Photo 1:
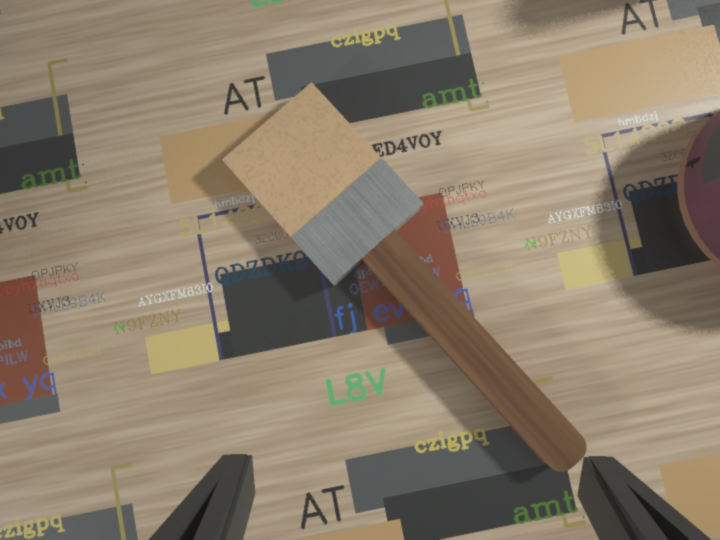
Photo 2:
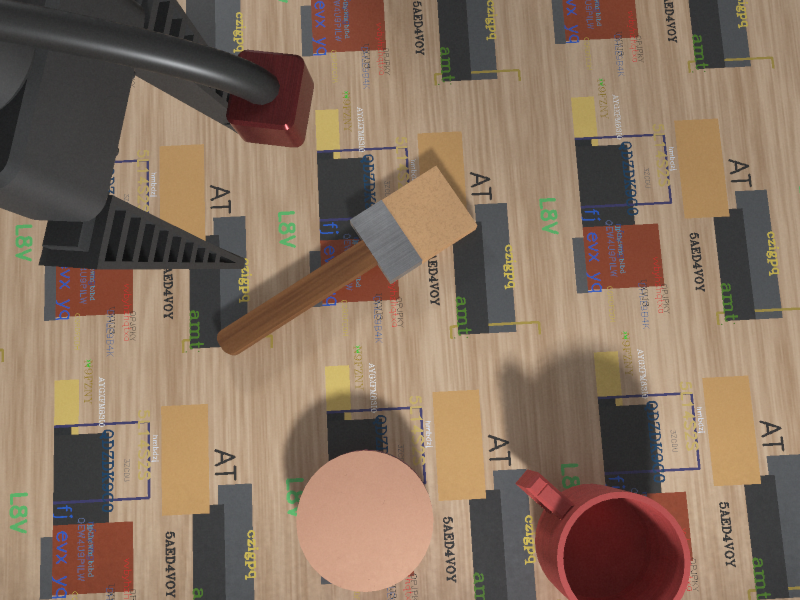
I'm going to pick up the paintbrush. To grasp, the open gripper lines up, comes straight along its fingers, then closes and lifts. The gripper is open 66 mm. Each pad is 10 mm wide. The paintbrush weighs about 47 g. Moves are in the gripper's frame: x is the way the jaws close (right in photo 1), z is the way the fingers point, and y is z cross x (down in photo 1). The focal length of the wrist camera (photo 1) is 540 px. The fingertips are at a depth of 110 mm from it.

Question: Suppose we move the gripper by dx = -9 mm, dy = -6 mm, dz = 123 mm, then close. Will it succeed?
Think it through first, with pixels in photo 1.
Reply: Open fingertips: (290, 255) and (450, 255)
Their height above the table: 14 mm
Way in: clear.
The fingers overlap it by 2 mm from their tips.
They meet a corner or a slope.
That's too steep for friction to hold.
Answer: No.

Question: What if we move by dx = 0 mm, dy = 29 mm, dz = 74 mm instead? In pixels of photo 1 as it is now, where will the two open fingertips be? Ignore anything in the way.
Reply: (301, 392) and (490, 393)

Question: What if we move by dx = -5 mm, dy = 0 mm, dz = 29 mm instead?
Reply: (256, 395) and (517, 396)

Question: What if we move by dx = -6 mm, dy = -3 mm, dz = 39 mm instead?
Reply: (261, 364) and (505, 365)

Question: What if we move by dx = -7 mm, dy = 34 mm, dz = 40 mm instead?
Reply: (263, 473) and (488, 474)

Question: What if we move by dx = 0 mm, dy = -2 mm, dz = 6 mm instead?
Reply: (259, 446) and (570, 447)

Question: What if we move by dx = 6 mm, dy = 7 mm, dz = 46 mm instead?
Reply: (306, 383) and (536, 384)

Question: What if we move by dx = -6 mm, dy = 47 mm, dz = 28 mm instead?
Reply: (264, 537) and (499, 539)
